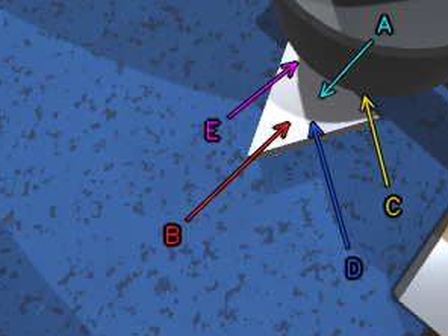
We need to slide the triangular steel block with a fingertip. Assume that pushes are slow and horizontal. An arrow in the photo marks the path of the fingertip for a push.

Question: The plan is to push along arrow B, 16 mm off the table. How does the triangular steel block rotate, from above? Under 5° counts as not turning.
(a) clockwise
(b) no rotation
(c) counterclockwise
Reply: b
